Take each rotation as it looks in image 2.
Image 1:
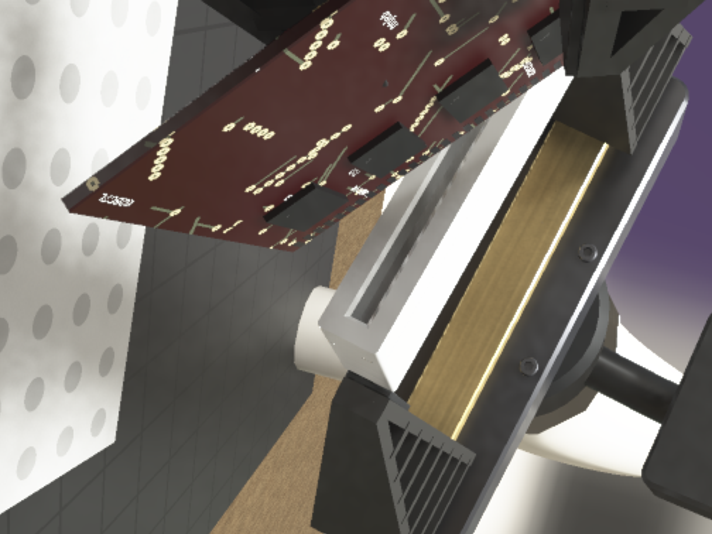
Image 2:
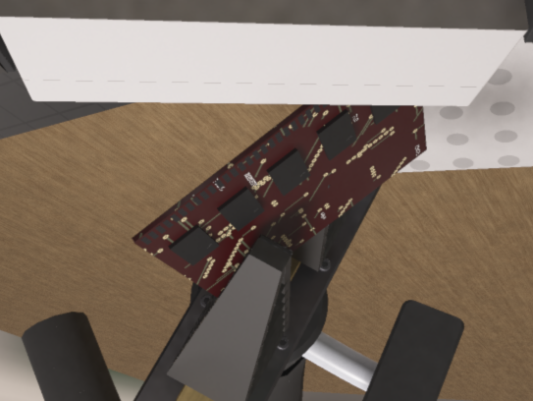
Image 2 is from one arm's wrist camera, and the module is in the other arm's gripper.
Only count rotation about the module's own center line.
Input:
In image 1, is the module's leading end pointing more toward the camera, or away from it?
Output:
away

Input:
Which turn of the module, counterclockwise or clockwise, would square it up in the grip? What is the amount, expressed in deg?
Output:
29 deg counterclockwise

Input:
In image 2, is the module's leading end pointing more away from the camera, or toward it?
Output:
toward

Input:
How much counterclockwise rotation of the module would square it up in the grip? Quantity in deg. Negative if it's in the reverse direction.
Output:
29
